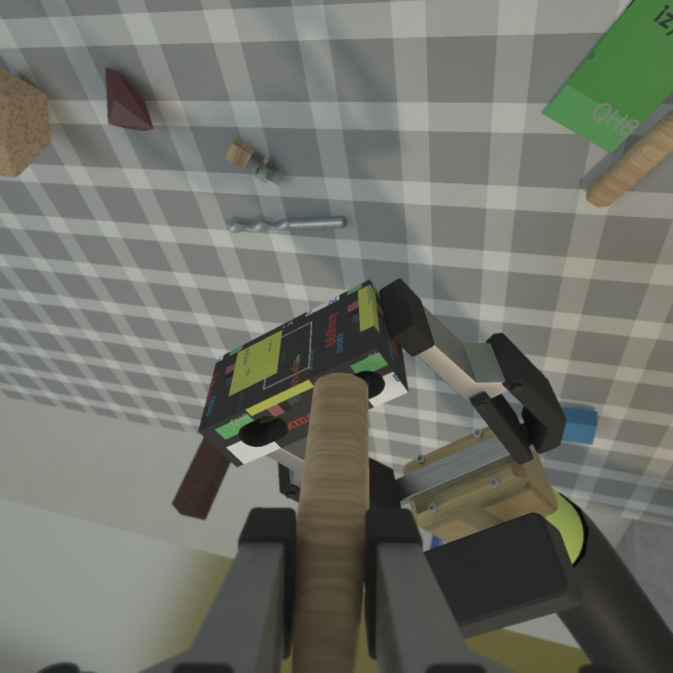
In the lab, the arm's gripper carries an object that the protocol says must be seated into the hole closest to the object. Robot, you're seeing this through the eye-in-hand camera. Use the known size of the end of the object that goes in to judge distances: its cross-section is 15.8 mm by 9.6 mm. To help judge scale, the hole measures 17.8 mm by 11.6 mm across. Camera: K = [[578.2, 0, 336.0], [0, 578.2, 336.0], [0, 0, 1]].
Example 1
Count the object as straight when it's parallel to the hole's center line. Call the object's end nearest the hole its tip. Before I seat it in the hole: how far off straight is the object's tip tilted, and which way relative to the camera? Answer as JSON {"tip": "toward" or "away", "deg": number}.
{"tip": "away", "deg": 6}
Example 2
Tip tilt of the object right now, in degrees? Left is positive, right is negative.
-2°
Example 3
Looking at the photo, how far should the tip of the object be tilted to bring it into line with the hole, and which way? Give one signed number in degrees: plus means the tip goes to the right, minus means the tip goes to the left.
-2°
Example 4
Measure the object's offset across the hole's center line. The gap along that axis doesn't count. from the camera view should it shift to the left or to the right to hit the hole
to the right
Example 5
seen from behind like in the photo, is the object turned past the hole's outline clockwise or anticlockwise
clockwise
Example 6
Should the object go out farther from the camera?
Yes
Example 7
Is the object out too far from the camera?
No
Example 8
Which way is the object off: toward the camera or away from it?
Toward the camera, 9.2 mm.
